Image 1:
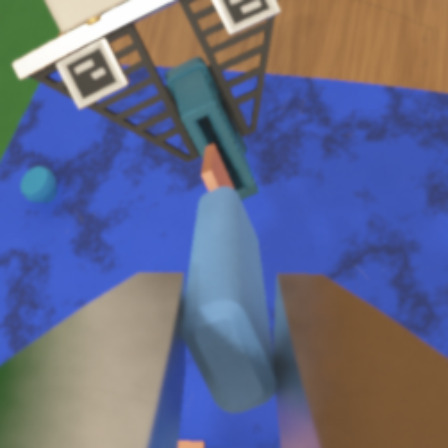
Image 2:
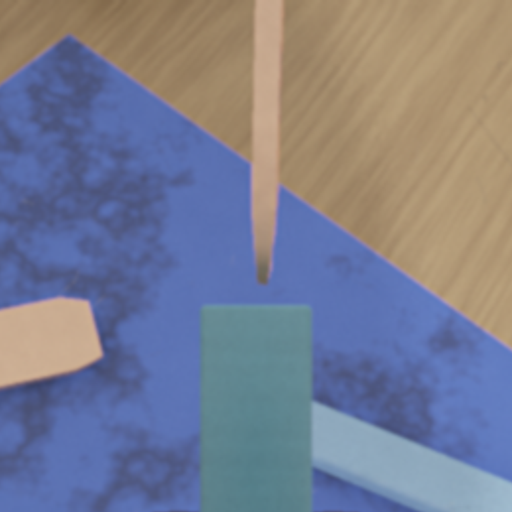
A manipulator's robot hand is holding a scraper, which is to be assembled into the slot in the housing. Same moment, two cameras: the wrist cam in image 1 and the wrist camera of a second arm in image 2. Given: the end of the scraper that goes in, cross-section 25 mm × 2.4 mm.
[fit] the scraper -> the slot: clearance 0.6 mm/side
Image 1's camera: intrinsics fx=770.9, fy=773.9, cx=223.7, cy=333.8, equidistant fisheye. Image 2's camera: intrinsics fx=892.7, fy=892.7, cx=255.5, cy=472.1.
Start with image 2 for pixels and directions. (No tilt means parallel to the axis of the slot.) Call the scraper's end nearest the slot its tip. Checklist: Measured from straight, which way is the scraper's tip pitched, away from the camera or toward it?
The tip is pitched 19° away from the camera.
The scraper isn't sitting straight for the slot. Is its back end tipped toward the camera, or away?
Toward
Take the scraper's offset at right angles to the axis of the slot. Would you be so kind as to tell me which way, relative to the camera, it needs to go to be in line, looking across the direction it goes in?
Toward the camera
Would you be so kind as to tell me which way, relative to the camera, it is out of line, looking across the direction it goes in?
Away from the camera
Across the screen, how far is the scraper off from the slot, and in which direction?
1.0 mm to the right
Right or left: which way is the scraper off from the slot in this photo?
It's off to the right.
